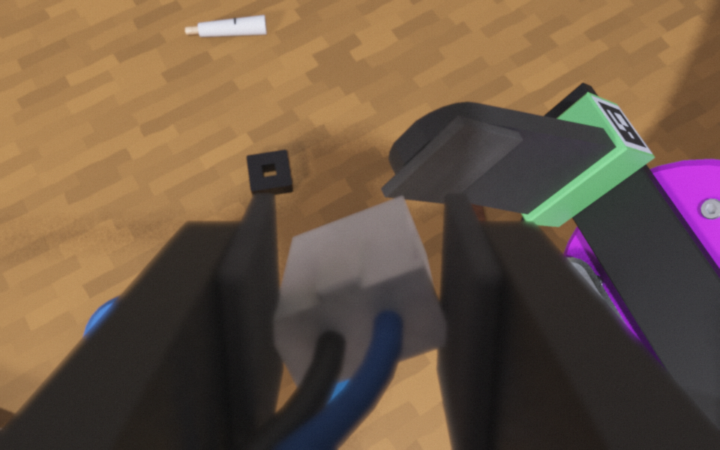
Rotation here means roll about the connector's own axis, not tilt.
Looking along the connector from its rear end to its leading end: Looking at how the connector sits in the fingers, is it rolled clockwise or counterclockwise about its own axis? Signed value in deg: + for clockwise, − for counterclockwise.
-22
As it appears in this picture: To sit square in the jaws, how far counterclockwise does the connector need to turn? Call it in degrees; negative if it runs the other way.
-22
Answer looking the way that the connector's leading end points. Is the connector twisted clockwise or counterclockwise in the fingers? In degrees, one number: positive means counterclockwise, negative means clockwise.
+22
